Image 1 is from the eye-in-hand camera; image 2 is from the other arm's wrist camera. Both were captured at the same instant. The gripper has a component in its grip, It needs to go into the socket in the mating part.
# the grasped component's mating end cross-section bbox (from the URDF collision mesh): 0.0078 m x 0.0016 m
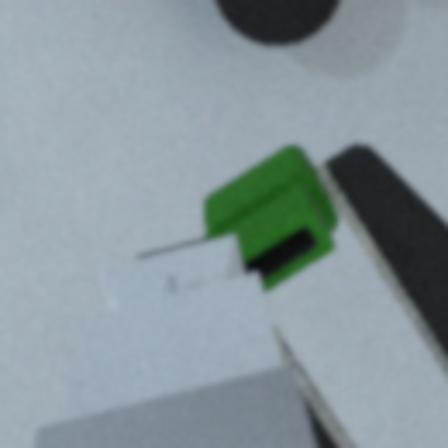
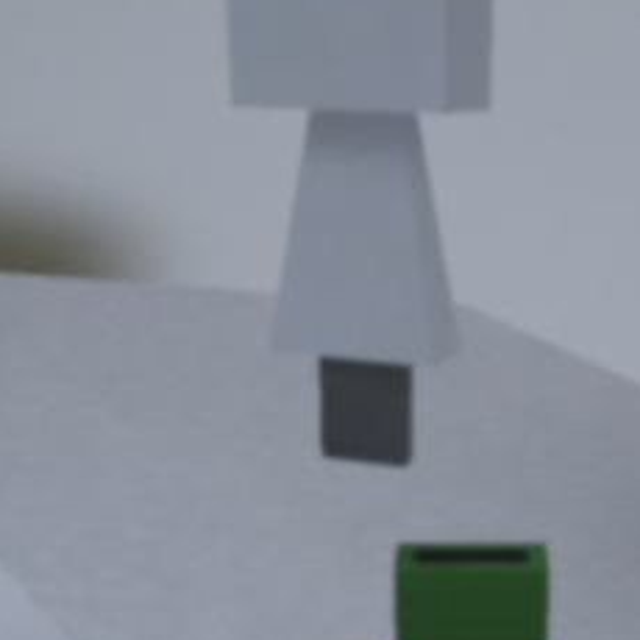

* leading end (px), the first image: [172, 252]
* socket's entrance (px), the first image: [278, 256]
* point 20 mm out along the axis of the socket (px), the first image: [293, 318]
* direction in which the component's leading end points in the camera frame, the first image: [-0.07, -0.27, 0.96]
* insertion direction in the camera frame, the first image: [-0.05, -0.27, 0.96]
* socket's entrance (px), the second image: [471, 555]
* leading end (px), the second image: [366, 460]
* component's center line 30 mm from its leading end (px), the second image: [363, 80]
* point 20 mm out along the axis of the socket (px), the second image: [471, 300]
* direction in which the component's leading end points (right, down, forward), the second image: [-0.02, 0.94, 0.33]
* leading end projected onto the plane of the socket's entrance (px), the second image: [368, 519]
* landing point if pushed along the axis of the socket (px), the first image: [171, 238]
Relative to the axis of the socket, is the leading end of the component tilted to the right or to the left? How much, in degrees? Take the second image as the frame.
left, 1.2°
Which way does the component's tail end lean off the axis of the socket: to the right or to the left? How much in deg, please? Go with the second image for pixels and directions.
right, 1.2°
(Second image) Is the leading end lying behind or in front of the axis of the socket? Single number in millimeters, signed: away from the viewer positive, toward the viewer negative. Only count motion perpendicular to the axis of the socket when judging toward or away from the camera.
8.8
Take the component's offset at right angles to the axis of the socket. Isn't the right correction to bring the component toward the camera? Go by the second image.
Yes
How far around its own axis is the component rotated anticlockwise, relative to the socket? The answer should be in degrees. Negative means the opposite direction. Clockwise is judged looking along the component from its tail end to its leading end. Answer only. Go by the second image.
-19.0
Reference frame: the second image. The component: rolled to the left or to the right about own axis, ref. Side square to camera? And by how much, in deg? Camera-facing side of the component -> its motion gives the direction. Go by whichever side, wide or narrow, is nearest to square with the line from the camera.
left, 23.8°
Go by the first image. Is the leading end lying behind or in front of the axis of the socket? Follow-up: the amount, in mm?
in front, 3.6 mm
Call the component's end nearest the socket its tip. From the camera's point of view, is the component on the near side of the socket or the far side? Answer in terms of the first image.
The near side.
